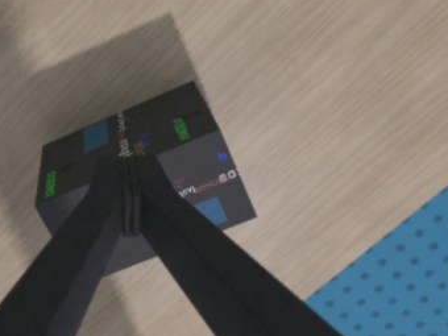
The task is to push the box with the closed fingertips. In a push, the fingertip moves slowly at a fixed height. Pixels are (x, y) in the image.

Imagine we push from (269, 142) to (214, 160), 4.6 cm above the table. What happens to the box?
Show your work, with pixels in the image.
In the image, it goes mostly left.
The center of mass is at (139, 177). Projected to the push's height, it's at (141, 184).
The push's line passes through the center of mass.
Pushing left, through the center of mass, slides it with almost no turn.
Answer: It slides along with almost no turn.
